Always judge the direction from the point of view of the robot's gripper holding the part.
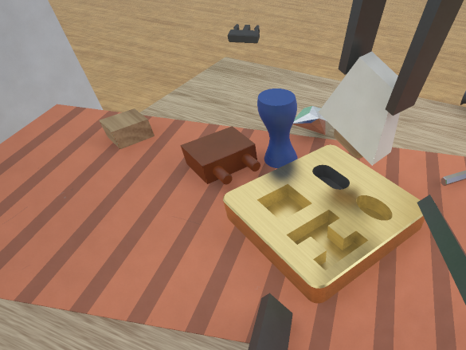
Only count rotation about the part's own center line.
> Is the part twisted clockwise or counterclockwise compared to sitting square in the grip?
counterclockwise
